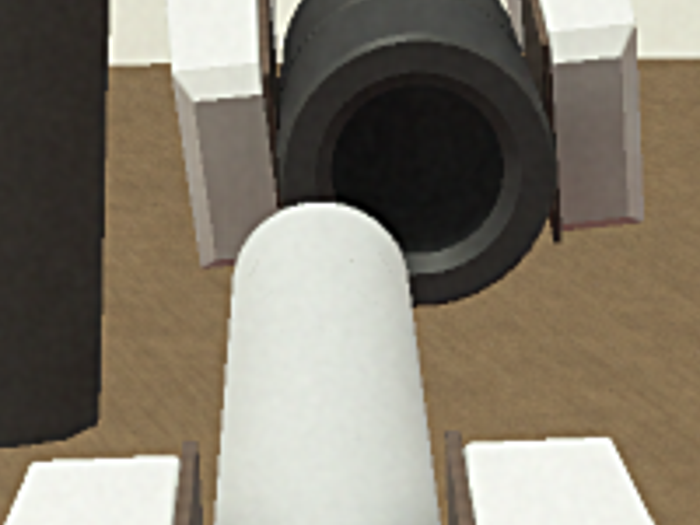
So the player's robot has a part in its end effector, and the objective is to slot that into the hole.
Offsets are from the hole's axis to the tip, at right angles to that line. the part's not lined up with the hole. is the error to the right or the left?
to the left
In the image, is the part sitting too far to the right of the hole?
No
